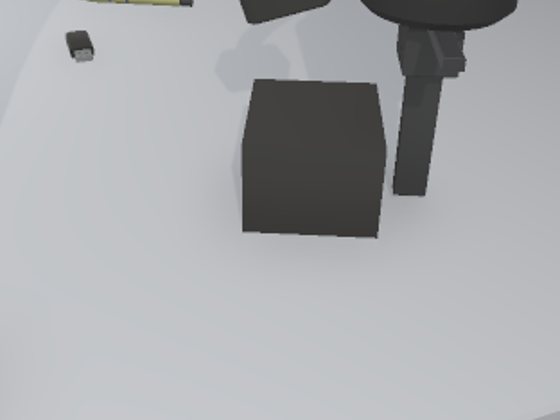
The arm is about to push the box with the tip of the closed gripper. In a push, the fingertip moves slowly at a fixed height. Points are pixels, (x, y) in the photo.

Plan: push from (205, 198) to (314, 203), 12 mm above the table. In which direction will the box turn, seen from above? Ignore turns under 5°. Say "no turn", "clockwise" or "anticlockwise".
anticlockwise
